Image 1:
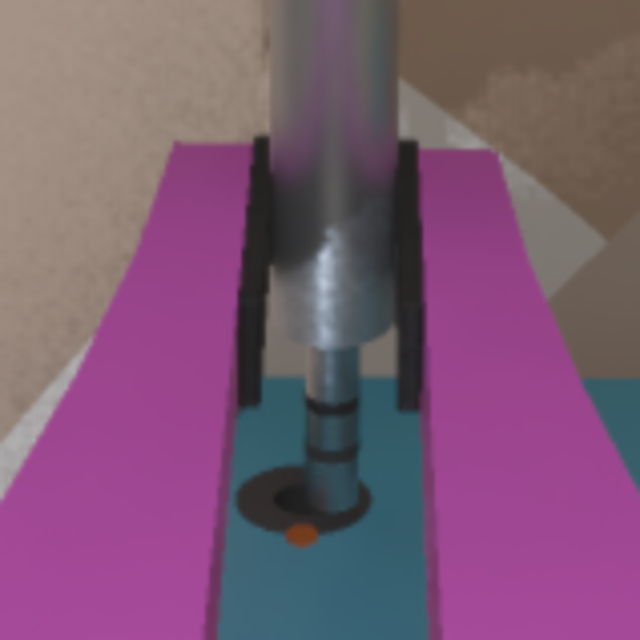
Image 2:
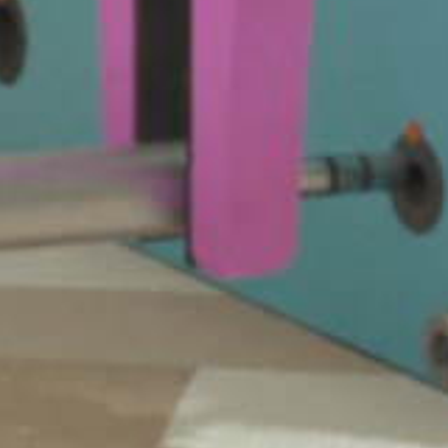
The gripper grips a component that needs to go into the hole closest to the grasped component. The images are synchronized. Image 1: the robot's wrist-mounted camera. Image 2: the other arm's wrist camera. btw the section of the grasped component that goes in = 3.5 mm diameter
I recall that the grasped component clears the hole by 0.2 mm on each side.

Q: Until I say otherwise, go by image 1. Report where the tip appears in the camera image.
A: [331, 504]
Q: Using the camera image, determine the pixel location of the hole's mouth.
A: [303, 499]
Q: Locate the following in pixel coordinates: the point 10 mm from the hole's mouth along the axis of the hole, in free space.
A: [303, 364]
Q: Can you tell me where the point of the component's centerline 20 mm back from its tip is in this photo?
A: [333, 232]
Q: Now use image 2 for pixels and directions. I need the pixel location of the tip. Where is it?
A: [401, 169]
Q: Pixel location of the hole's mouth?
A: [415, 183]
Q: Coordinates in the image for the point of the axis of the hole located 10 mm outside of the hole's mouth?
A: [319, 197]
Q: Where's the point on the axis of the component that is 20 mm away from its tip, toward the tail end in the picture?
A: [205, 186]
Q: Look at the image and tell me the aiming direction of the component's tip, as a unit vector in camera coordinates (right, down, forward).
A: [0.83, -0.01, 0.56]
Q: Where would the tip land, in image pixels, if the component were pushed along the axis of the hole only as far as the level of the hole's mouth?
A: [403, 169]
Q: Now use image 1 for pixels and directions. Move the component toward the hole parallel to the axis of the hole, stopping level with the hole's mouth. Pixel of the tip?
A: [331, 506]
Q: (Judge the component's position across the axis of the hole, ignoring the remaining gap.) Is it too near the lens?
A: Yes
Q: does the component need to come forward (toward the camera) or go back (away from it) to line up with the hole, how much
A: back, 1 mm
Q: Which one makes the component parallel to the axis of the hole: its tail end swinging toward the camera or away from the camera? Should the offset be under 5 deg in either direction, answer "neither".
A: neither
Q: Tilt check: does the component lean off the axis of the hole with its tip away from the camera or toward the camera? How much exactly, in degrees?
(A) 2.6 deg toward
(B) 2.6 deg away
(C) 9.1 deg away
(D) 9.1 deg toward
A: B
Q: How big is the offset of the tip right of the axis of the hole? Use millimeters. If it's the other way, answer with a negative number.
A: 2
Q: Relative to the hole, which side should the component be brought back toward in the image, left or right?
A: Left
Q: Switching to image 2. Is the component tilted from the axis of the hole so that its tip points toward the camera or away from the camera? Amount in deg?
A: 0.6 deg away
